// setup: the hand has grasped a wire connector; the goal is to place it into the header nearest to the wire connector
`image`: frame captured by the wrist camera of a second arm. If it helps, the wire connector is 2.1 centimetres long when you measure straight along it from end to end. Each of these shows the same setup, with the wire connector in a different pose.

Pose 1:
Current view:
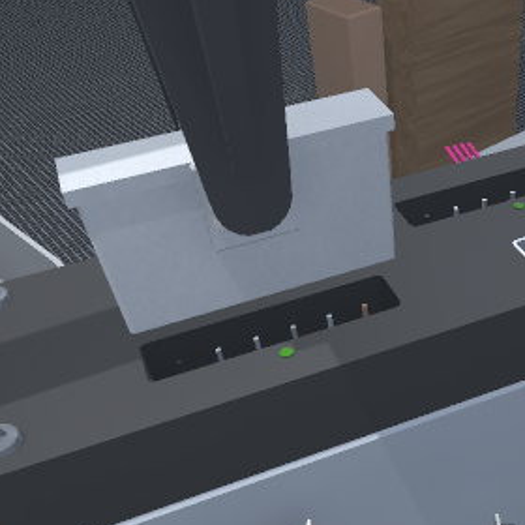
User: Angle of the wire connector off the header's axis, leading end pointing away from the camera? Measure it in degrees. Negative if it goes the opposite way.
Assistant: 0
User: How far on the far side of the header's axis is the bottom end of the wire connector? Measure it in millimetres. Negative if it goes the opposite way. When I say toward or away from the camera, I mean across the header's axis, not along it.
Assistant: 0.0
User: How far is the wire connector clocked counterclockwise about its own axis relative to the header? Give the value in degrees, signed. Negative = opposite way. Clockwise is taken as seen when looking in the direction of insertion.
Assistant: 0

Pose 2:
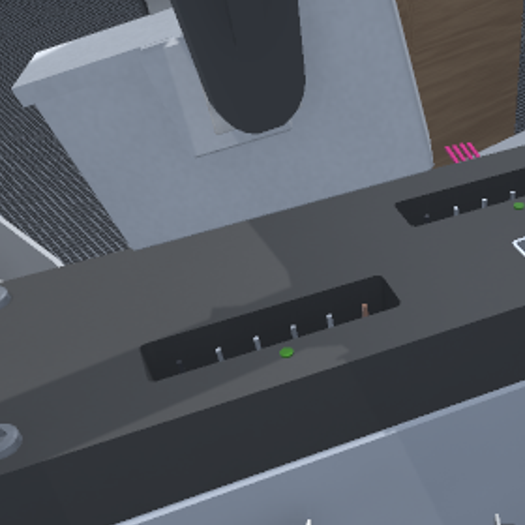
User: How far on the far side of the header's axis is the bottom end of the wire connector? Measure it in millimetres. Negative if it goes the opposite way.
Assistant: -5.6
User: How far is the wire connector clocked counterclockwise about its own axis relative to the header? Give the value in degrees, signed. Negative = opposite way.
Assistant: -21

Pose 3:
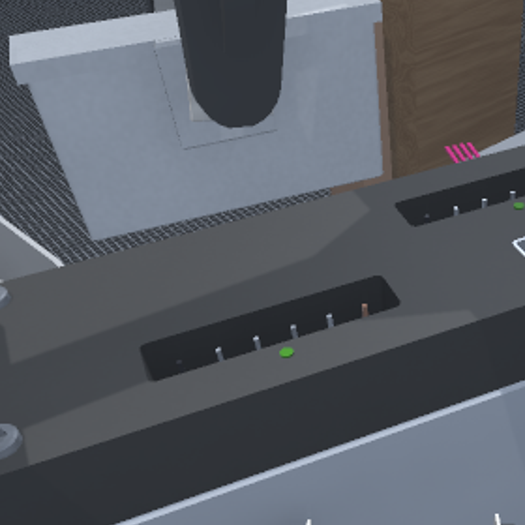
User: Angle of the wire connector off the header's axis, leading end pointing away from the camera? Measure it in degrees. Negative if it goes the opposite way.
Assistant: 0
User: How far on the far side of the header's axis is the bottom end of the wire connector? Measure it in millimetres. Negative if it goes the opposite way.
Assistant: 2.9
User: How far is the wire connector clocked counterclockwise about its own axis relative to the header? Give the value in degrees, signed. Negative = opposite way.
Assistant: -2

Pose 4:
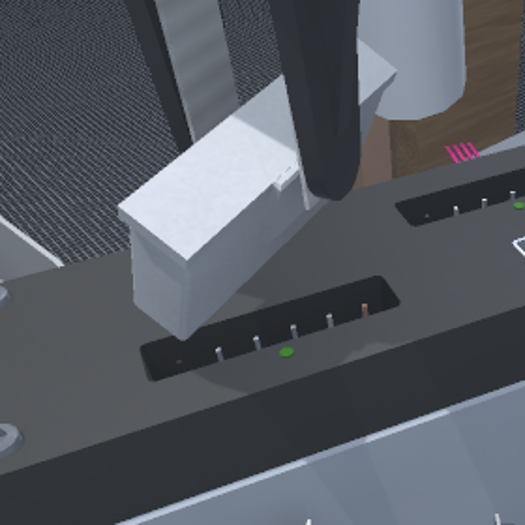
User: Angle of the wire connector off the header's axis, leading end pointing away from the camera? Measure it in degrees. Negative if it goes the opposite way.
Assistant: 27
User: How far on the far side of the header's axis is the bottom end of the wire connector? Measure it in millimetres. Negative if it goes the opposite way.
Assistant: 3.8
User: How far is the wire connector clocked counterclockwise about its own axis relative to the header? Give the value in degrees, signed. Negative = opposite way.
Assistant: 35

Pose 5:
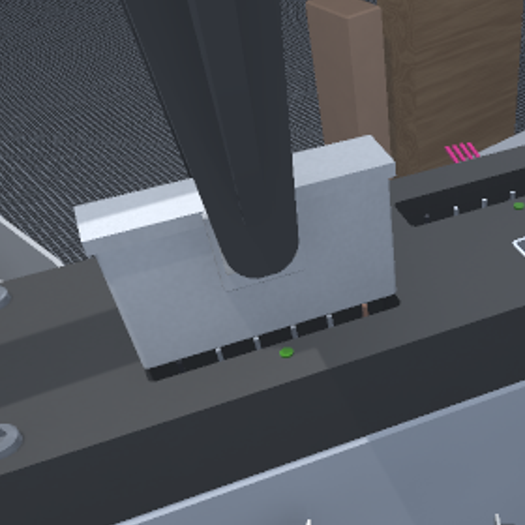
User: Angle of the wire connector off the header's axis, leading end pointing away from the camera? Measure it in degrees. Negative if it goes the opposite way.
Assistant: 0
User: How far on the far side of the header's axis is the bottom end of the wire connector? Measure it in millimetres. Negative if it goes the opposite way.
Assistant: 0.0
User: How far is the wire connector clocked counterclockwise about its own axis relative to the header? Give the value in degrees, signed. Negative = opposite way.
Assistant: 0

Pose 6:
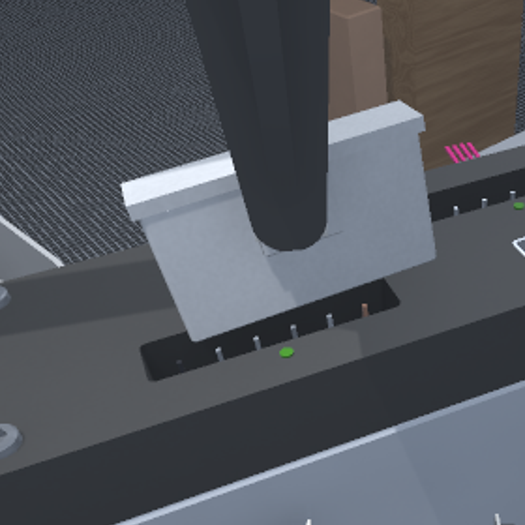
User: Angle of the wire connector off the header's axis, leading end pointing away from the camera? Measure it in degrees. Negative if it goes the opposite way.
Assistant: -7
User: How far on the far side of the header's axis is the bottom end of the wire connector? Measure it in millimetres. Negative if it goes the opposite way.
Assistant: 2.5
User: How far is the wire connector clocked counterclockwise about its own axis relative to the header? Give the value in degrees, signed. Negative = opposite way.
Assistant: -1
